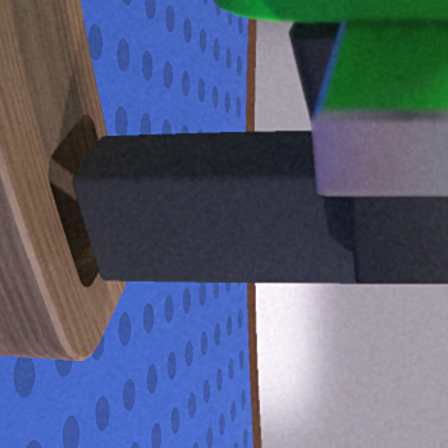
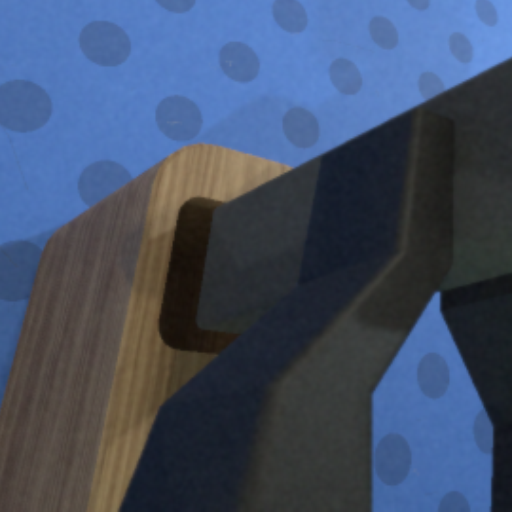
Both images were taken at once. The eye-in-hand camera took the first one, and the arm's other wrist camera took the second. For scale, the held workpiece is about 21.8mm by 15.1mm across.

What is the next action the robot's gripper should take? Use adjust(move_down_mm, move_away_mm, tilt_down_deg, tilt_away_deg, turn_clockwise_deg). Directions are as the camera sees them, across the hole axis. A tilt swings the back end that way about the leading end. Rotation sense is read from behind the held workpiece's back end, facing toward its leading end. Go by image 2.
adjust(-0.7, -1.9, 0, 0, 0)

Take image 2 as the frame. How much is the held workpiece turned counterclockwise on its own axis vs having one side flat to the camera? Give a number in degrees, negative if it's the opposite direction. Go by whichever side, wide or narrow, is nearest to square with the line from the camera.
-28.3
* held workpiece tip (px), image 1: (100, 208)
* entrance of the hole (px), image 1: (86, 200)
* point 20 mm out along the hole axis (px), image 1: (190, 199)
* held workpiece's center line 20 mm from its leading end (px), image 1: (207, 207)
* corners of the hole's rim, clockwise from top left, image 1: (90, 106), (121, 230), (85, 297), (43, 163)
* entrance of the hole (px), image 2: (222, 275)
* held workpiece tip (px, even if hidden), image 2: (242, 271)
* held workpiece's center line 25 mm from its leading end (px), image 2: (318, 242)
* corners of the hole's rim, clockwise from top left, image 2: (182, 191), (279, 215), (263, 359), (153, 347)
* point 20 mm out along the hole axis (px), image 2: (279, 252)
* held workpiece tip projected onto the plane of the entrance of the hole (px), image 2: (232, 275)
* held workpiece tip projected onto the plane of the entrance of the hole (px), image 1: (82, 208)
